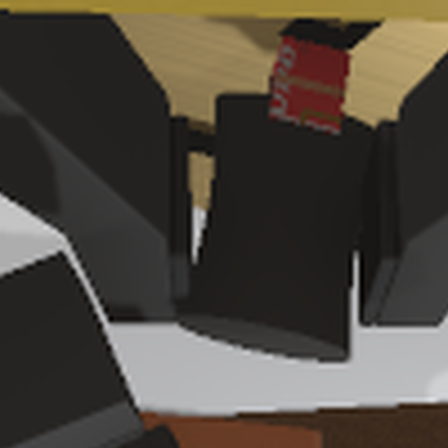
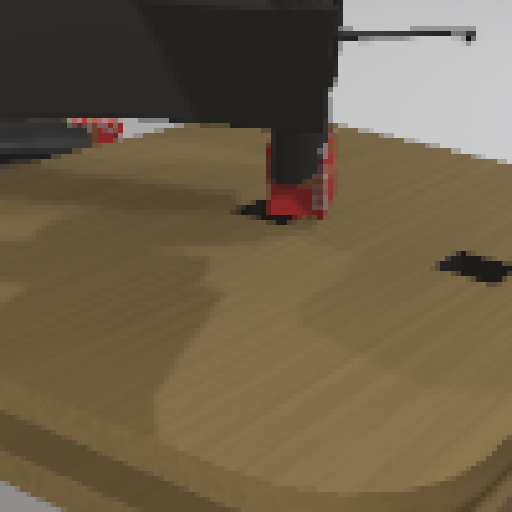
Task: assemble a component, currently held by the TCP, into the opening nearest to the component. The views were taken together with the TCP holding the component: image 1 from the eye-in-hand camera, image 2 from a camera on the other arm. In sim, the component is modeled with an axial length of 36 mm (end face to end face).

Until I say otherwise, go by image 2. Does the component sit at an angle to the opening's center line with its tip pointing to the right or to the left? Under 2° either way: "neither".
right
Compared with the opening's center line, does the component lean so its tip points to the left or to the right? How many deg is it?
right, 5.4°
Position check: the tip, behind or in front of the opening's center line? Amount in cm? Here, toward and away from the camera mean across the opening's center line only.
in front, 0.25 cm
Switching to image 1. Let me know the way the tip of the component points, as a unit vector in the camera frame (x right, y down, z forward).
[0.14, -0.95, 0.27]
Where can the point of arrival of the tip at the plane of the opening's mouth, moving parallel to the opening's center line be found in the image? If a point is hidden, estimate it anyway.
[310, 46]
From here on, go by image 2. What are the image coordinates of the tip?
[302, 205]
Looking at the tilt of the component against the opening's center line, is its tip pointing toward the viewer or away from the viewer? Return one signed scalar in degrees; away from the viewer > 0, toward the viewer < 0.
9.0
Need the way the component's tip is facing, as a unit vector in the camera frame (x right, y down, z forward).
[0.01, 0.93, 0.36]
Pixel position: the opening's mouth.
[273, 211]
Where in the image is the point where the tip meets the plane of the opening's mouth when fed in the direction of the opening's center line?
[300, 219]
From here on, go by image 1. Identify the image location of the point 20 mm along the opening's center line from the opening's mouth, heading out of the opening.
[334, 188]
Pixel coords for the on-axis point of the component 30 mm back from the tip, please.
[272, 290]
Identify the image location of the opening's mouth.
[331, 27]
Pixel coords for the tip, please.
[310, 63]
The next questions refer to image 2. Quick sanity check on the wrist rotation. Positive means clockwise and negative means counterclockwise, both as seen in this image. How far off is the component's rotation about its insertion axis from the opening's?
-19.0°
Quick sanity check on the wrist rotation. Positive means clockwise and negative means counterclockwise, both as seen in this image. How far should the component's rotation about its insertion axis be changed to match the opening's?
19.0°
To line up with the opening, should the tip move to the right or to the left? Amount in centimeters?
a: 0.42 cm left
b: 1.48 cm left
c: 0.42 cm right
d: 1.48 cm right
a
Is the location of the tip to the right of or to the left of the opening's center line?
right
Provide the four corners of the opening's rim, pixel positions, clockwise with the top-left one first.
[229, 211], [264, 198], [315, 212], [282, 225]
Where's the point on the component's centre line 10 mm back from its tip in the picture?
[301, 143]
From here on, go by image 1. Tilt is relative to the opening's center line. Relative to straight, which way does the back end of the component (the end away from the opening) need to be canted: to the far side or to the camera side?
Far side
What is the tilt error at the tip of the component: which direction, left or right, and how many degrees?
Right, 8.8°
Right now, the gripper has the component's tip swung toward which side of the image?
Right
